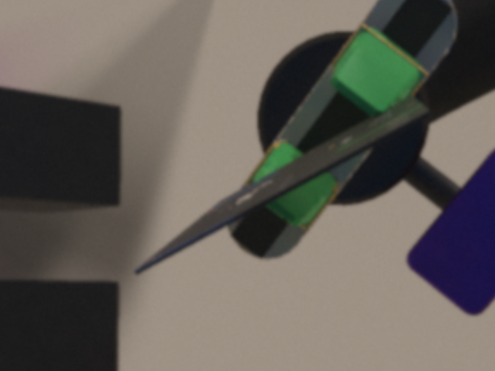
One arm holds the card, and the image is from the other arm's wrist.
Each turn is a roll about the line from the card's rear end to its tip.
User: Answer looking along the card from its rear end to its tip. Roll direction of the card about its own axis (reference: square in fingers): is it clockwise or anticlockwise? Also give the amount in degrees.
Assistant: anticlockwise, 24°

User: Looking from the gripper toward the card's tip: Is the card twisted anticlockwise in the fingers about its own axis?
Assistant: yes

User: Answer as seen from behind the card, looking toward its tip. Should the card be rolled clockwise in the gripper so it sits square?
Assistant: yes

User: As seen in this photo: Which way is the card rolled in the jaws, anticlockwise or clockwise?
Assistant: clockwise
